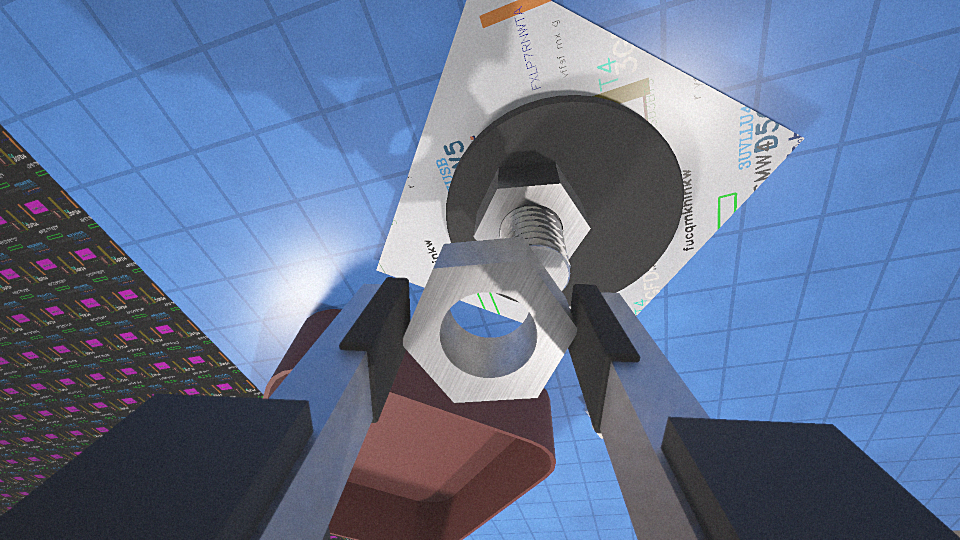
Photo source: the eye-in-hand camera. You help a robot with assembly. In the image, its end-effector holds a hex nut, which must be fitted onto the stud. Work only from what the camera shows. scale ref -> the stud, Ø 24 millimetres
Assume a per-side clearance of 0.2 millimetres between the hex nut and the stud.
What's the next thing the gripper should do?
Tilt the hex nut's rear end 2° left and 16° away from the camera, pivoting on its leading end. Shift the hex nut 14.0 mm right and 1.7 mm away from the camera. Then slide it straight on.
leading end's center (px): (489, 302)
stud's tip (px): (534, 276)
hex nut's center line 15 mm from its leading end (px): (488, 326)
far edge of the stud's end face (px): (533, 301)
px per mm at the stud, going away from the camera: 2.4
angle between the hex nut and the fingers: 0°
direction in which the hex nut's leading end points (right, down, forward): [0.04, -0.35, 0.94]
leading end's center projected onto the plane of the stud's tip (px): (491, 272)
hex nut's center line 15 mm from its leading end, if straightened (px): (487, 339)
